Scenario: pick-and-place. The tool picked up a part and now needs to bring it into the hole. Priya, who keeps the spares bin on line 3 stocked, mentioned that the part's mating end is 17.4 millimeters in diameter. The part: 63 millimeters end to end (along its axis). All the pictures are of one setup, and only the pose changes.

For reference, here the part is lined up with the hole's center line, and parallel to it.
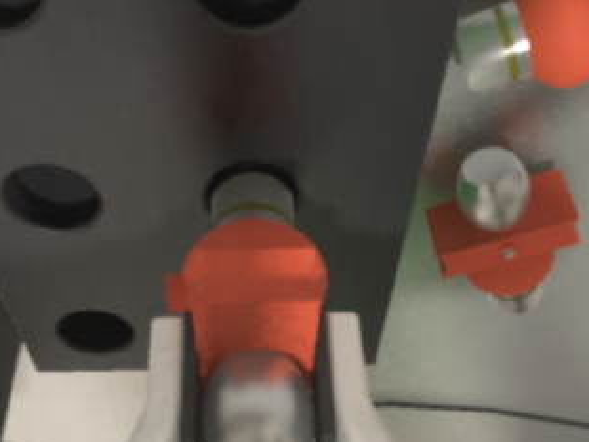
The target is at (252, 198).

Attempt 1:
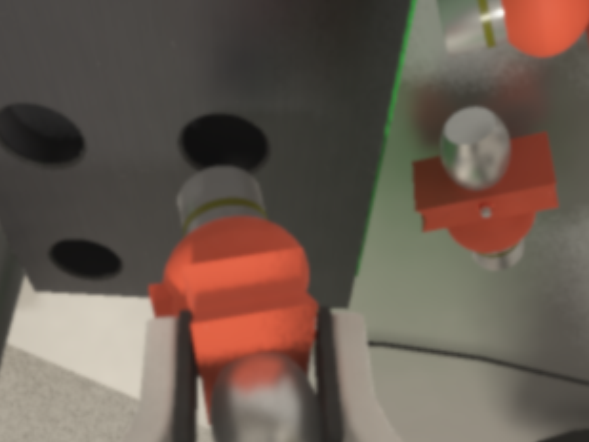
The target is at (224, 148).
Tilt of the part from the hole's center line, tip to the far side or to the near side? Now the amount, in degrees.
Far side, 3°
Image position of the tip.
(218, 193)
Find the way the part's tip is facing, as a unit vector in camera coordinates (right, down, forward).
[-0.20, -0.84, 0.50]

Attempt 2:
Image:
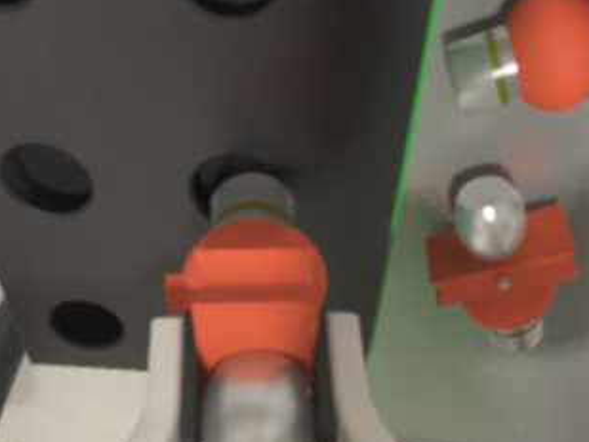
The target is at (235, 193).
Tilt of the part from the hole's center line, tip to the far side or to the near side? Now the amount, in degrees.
Near side, 5°
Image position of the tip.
(252, 202)
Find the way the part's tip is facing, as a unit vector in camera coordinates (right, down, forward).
[-0.04, -0.81, 0.59]

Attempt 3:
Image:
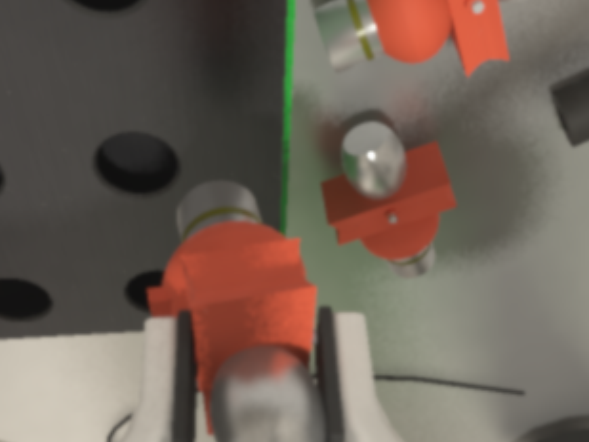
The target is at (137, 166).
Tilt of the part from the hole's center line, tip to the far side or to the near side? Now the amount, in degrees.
Far side, 3°
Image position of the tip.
(216, 210)
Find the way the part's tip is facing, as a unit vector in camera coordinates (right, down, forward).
[-0.22, -0.76, 0.61]

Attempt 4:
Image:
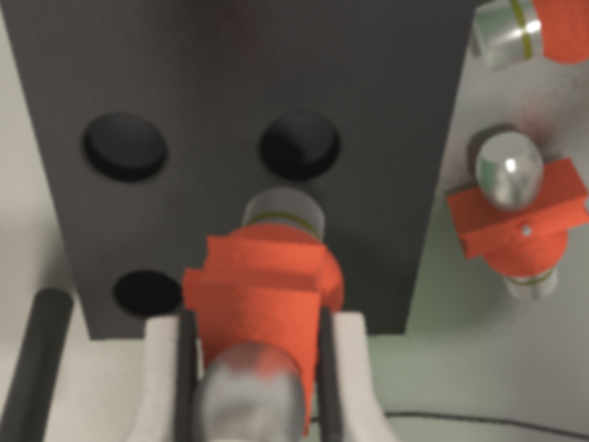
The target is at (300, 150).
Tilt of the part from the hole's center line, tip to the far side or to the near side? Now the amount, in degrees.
Far side, 1°
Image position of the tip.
(285, 218)
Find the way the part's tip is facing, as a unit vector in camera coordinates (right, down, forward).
[0.12, -0.72, 0.68]

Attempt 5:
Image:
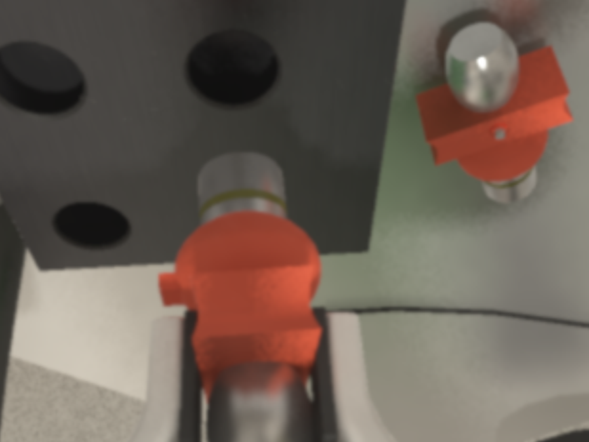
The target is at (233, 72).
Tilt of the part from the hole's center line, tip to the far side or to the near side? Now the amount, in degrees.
Near side, 9°
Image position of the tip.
(240, 175)
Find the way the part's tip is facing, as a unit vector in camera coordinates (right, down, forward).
[-0.09, -0.92, 0.38]
